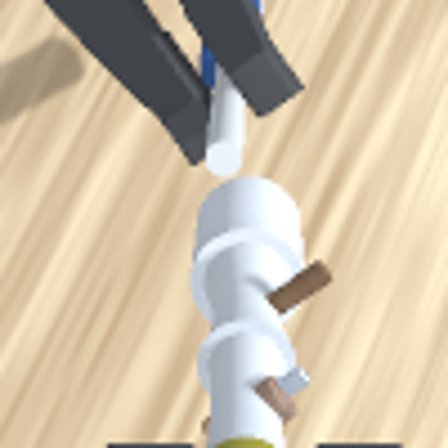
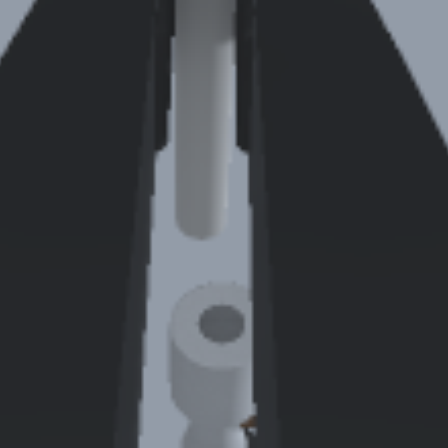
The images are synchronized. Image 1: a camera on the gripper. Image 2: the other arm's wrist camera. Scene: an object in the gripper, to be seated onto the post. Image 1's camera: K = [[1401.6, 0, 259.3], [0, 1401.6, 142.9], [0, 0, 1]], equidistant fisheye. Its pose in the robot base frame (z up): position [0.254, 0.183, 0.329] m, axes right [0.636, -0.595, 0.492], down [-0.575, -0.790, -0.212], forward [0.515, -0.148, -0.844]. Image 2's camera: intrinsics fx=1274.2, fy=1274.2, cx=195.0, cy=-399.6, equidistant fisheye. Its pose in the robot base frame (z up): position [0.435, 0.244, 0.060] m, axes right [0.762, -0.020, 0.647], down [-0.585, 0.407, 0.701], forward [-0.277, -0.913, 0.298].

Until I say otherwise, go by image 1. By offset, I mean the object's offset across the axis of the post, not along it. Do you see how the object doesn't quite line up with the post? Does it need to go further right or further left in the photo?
It needs to go further left.

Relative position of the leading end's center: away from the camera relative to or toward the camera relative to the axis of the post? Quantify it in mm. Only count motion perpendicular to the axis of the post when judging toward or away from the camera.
away, 0.1 mm

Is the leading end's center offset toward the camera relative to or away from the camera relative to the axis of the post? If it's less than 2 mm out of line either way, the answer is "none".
none
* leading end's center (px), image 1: (248, 224)
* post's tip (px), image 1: (223, 158)
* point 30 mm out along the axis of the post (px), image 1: (218, 224)
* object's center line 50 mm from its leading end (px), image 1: (246, 398)
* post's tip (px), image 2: (201, 219)
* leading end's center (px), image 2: (221, 323)
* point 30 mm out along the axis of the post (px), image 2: (198, 341)
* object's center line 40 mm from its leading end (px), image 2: (214, 439)
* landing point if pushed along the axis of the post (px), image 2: (227, 201)
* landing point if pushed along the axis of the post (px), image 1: (249, 160)
